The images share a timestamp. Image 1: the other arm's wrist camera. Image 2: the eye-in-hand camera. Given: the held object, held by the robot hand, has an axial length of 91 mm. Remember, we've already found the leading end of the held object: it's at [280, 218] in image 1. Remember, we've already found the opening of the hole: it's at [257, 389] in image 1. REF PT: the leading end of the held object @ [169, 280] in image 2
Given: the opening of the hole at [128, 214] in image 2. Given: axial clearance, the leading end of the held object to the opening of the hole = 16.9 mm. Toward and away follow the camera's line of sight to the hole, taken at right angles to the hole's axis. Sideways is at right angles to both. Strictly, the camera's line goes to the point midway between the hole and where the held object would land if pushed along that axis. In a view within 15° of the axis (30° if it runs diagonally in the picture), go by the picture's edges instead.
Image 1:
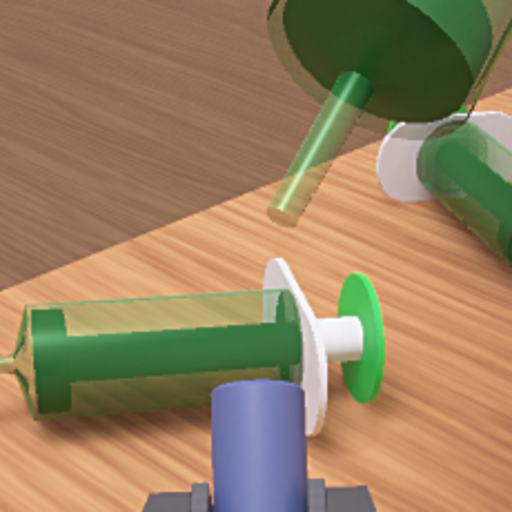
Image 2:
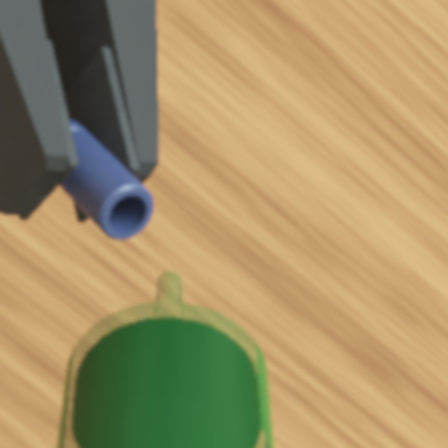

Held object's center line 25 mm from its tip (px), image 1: [387, 30]
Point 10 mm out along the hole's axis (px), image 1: [255, 285]
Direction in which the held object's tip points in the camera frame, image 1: [-0.45, 0.82, -0.36]
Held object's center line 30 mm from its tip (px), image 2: [165, 440]
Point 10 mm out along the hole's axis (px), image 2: [162, 249]
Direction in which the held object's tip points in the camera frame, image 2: [0.01, -0.65, 0.76]
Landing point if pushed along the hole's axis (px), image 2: [110, 219]
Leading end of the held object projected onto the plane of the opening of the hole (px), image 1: [286, 390]
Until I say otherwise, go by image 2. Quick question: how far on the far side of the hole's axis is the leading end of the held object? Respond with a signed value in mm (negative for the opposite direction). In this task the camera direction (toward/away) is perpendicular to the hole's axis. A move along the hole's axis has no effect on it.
-2
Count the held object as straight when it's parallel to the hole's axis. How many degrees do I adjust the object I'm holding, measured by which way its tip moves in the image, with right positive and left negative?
-24°
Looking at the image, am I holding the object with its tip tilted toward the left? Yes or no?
No
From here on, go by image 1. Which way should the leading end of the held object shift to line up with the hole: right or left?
Left
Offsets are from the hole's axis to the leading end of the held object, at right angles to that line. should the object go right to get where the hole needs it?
no
